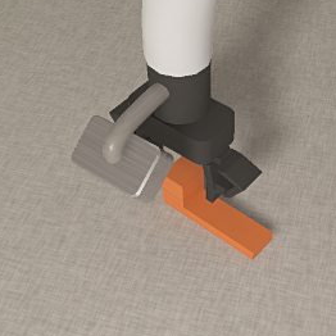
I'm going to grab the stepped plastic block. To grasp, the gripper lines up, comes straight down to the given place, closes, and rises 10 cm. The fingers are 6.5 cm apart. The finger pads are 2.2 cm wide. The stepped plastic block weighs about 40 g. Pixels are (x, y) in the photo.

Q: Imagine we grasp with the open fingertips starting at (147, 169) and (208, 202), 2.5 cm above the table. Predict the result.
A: It's held firmly, and lifts cleanly.
